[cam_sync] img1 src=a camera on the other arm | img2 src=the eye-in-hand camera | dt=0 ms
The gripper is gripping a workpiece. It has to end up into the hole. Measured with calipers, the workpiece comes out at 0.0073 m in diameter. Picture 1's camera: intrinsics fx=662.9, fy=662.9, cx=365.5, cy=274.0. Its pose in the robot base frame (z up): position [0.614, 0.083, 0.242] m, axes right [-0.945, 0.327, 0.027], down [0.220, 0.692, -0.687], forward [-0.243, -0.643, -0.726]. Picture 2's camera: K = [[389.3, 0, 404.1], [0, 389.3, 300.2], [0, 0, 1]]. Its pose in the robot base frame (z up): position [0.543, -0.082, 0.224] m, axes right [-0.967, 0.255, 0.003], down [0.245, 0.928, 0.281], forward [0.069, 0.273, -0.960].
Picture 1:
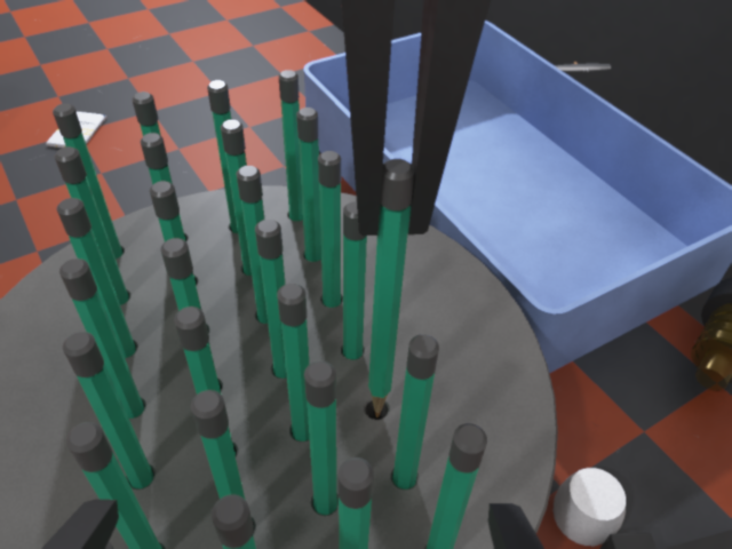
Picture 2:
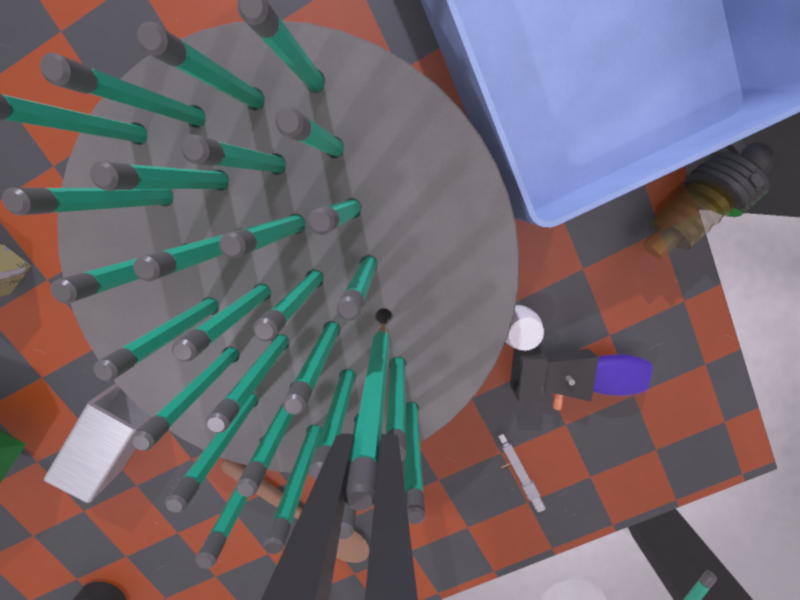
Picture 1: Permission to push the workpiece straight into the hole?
No. Shift the workpiece 3.4 mm away from the camera. Then guide it straight in.
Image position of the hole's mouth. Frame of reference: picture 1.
(376, 408)
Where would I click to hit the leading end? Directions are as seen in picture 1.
(377, 416)
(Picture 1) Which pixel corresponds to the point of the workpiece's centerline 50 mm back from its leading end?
(385, 324)
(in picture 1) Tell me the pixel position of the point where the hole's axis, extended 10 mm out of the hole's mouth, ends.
(378, 392)
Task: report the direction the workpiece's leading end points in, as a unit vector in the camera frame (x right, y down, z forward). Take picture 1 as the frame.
[-0.03, 0.67, 0.74]
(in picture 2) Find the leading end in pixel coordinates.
(383, 323)
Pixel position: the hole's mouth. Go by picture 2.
(383, 316)
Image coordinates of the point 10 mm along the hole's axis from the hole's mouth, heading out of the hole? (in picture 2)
(382, 323)
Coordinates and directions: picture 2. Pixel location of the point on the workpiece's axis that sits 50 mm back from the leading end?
(376, 375)
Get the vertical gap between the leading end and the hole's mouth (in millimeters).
0.8 mm
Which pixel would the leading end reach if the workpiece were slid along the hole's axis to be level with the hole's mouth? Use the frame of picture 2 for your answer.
(383, 323)
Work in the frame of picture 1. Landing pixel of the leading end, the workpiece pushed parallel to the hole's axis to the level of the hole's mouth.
(377, 417)
